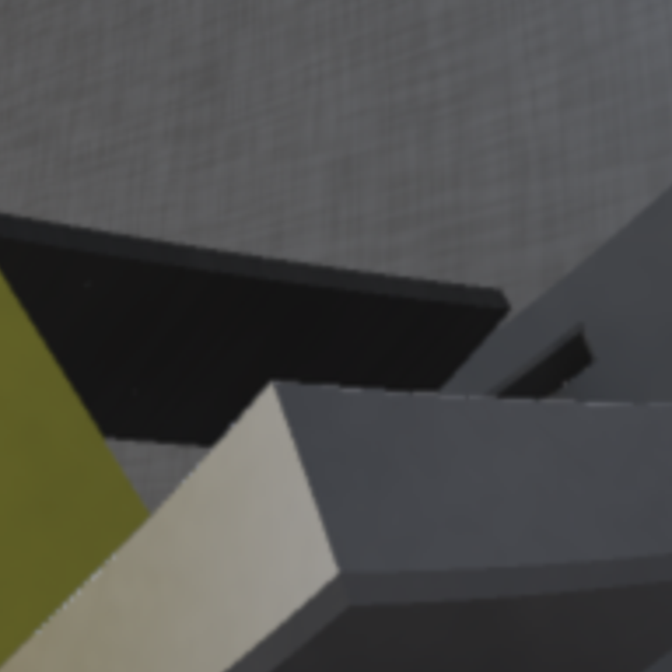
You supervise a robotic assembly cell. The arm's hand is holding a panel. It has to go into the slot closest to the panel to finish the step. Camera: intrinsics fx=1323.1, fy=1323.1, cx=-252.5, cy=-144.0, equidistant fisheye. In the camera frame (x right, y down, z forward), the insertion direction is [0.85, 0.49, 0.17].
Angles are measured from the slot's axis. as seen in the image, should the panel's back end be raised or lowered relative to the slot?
it should be raised.
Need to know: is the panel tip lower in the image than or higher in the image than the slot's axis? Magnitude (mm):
higher, 1.0 mm
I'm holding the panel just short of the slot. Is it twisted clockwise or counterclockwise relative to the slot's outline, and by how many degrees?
Counterclockwise, 3.5 degrees.
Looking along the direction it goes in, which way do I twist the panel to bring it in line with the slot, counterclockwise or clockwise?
Twist it 3.5° clockwise.
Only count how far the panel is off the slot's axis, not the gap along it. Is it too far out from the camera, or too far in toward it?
Too far out from the camera, 1.4 mm.
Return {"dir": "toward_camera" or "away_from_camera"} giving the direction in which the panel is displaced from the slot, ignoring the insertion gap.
{"dir": "away_from_camera"}
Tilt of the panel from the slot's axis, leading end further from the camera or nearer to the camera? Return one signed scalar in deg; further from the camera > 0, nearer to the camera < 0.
-1.8
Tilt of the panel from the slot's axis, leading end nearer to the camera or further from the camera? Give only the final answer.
nearer
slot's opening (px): (492, 413)
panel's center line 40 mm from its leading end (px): (115, 344)
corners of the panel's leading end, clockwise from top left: (502, 288), (513, 309), (378, 457), (370, 437)
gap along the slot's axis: 9.1 mm
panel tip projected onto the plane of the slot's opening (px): (487, 401)
